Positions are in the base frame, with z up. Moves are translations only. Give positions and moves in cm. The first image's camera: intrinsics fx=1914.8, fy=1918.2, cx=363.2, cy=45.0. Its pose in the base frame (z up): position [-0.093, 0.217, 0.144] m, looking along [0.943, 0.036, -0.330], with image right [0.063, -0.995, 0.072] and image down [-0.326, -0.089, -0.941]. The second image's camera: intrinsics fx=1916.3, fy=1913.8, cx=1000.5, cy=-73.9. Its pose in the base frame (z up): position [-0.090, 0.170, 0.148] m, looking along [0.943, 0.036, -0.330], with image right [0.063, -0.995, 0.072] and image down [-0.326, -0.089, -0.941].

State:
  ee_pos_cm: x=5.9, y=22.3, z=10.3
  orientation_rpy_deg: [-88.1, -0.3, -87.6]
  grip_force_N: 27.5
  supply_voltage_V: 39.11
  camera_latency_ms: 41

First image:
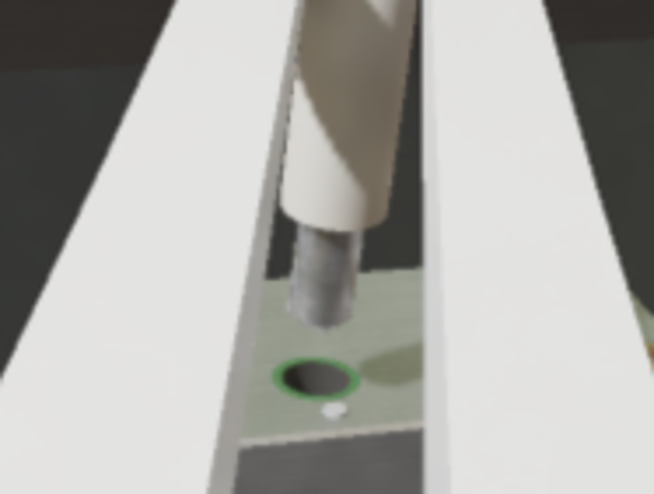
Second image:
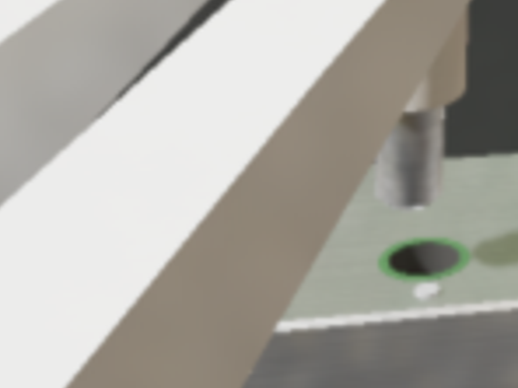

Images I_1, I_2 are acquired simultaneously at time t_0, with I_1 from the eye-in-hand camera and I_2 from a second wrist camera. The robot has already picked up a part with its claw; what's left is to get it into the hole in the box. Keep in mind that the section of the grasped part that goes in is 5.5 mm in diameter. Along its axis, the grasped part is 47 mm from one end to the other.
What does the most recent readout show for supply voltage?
39.11 V
